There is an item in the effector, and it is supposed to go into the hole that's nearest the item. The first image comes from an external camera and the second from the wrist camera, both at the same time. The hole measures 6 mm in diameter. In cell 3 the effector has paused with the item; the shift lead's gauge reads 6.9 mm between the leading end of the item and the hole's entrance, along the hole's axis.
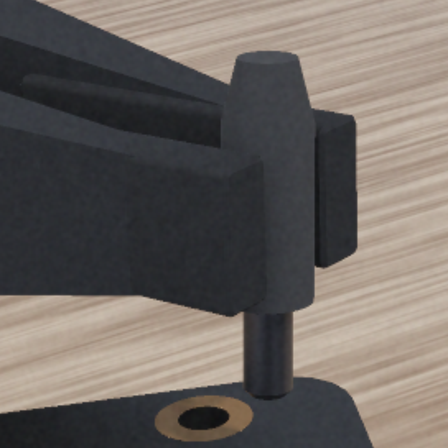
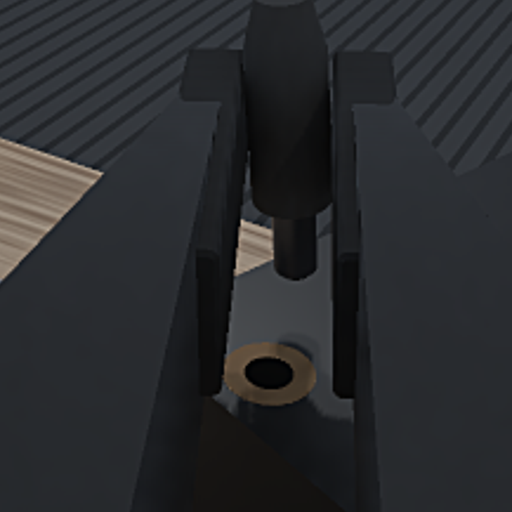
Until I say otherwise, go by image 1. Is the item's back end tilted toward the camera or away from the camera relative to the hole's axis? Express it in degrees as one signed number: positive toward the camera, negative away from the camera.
-6.2
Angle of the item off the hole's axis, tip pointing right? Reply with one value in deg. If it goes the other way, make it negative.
-4.3
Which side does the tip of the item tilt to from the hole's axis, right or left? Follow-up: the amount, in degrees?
Left, 4.3 degrees
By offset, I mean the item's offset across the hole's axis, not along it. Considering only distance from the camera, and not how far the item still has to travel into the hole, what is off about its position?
It is too close to the camera
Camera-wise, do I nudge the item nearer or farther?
farther
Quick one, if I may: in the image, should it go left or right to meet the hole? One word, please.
left
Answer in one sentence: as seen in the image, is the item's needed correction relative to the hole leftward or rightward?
Its needed correction is leftward.
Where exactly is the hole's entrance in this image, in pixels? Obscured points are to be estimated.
(203, 418)
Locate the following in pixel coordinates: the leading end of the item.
(268, 394)
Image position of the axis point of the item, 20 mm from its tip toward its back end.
(267, 220)
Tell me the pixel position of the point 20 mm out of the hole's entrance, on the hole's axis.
(188, 259)
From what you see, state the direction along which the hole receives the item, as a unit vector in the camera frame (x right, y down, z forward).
[0.09, 0.90, 0.43]
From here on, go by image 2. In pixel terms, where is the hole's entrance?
(269, 373)
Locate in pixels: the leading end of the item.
(296, 271)
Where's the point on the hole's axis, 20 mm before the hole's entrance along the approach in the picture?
(283, 232)
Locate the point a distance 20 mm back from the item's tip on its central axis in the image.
(289, 132)
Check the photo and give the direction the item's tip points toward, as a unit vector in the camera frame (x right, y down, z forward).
[0.04, 0.91, 0.42]
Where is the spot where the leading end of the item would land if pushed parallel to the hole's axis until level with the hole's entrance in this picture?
(291, 316)
